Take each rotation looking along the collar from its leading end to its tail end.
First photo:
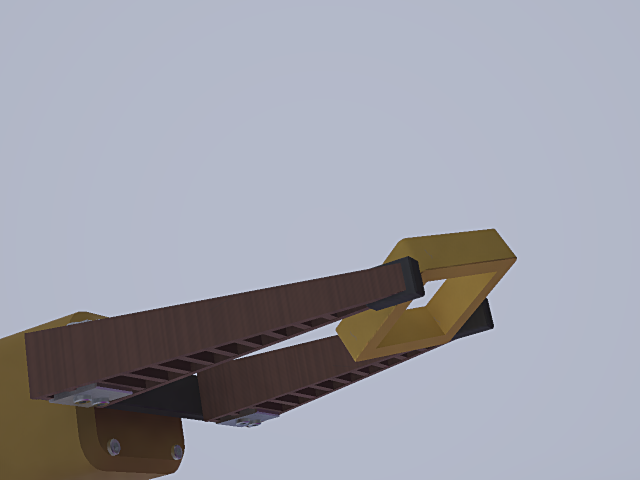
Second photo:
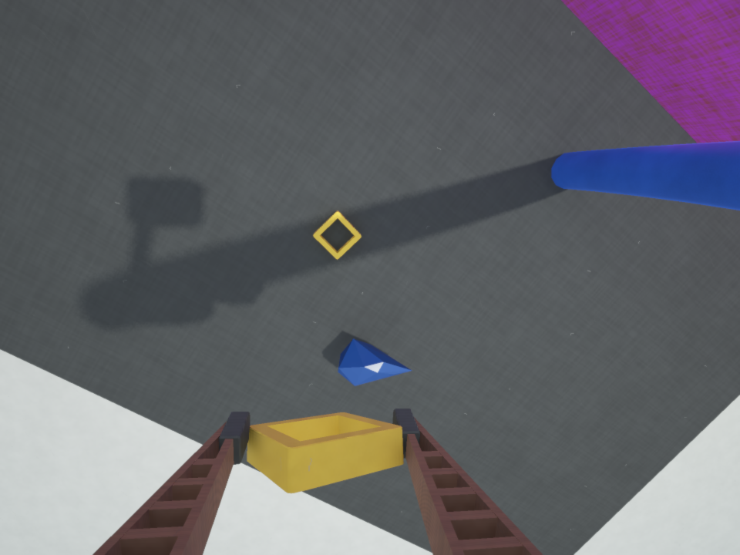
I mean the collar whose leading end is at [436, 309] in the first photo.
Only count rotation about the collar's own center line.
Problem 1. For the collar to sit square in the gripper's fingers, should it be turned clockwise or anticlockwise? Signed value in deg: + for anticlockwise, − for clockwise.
-27.3
